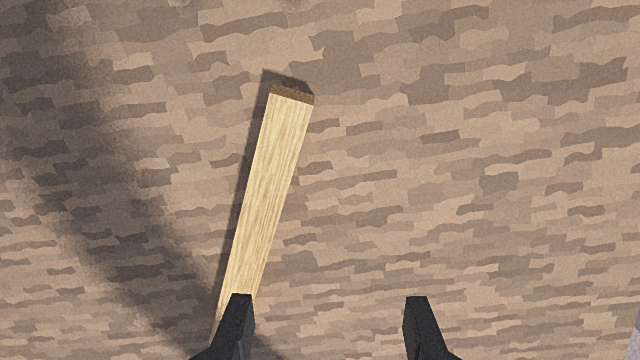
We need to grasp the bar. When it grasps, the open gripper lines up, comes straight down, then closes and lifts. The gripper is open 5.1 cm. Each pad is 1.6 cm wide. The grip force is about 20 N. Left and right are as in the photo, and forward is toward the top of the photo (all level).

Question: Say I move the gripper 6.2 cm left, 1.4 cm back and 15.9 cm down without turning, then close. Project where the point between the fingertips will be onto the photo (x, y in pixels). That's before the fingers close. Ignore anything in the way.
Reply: (242, 146)

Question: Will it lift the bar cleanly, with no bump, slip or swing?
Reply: No.
